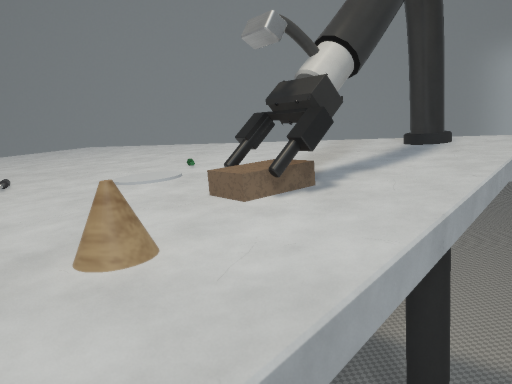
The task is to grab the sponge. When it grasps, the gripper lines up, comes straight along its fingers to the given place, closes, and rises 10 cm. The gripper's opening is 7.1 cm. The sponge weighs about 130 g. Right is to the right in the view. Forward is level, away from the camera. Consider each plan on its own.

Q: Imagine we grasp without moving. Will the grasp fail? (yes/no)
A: no

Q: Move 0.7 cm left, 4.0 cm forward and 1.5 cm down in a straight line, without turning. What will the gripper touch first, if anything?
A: The sponge

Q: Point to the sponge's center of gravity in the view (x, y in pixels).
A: (262, 177)
